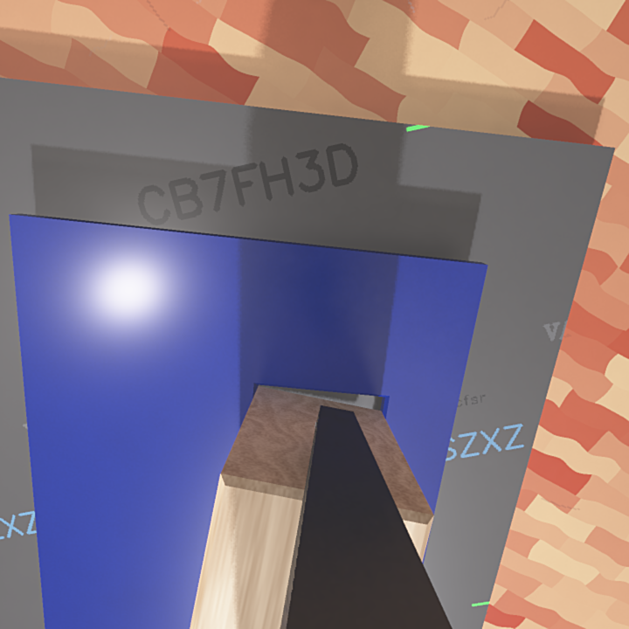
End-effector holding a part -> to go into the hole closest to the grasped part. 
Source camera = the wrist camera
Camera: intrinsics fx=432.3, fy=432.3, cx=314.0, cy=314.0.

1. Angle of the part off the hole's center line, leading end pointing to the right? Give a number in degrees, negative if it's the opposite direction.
-1
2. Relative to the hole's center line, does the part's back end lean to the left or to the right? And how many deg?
1° right
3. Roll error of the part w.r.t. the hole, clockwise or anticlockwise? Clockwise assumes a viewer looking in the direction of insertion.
Clockwise
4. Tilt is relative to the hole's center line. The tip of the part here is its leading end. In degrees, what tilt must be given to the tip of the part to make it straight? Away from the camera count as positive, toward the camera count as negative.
-10°
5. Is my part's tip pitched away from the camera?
Yes.
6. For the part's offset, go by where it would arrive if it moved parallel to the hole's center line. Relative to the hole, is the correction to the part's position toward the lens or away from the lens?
Away from the lens
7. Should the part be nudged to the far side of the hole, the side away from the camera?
Yes
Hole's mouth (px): x=314, y=448
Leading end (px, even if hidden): x=307, y=455
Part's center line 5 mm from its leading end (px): x=307, y=463
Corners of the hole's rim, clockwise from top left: x=257, y=386, x=385, y=398, x=368, y=506, x=248, y=495
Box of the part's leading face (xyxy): [240, 389, 375, 519]
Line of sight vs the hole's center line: 33°
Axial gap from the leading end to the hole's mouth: 4.7 mm
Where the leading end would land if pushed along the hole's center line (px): x=307, y=446
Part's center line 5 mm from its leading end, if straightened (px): x=307, y=466
